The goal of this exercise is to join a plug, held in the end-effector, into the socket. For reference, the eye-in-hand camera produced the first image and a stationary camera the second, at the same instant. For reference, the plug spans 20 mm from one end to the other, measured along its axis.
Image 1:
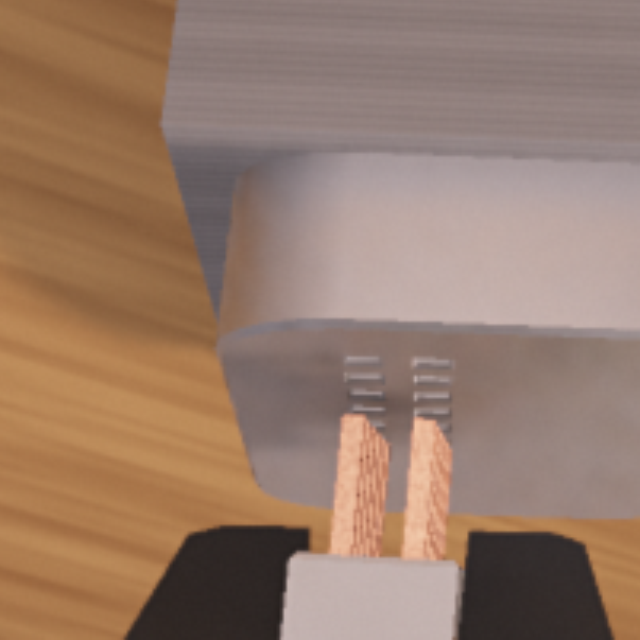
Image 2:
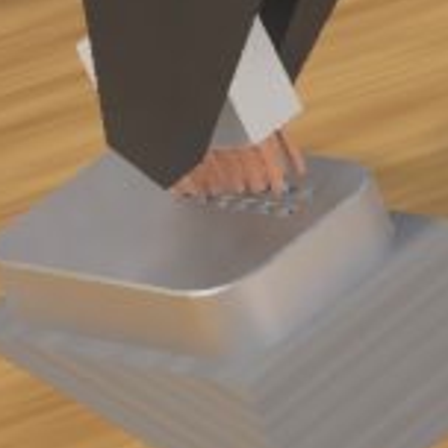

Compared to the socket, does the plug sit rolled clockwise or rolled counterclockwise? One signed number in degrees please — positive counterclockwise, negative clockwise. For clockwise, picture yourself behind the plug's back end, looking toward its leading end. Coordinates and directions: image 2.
+2

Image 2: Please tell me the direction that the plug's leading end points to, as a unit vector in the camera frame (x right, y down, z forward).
[0.42, 0.88, 0.21]

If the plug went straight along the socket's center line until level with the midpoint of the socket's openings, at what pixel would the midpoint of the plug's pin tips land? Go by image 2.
[244, 195]

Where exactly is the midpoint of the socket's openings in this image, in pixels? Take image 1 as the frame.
[400, 404]

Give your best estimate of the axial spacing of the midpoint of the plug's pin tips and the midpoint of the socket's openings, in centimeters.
0.15 cm

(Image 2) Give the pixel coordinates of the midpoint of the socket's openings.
[245, 194]

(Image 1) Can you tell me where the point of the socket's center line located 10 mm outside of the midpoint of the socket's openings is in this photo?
[385, 610]

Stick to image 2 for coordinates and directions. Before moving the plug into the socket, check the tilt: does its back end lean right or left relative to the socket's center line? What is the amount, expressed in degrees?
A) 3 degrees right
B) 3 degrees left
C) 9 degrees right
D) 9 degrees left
B

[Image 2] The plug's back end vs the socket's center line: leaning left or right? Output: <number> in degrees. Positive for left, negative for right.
+3

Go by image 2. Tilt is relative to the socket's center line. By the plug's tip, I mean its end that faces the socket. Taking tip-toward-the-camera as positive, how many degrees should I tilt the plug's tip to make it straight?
-7 degrees

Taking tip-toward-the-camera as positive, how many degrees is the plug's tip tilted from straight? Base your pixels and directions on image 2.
7 degrees

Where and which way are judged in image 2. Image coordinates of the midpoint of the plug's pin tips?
[240, 184]

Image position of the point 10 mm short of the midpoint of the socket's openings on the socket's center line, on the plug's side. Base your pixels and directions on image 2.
[213, 116]

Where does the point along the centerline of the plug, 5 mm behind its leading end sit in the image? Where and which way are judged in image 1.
[392, 537]

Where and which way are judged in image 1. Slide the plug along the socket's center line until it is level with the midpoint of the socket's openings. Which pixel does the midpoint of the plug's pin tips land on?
[403, 404]

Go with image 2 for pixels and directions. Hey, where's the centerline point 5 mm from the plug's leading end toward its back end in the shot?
[220, 144]

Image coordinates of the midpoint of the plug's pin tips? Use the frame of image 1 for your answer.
[401, 433]

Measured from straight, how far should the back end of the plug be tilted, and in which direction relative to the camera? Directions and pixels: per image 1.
8°, toward the camera

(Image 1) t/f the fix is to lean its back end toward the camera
true
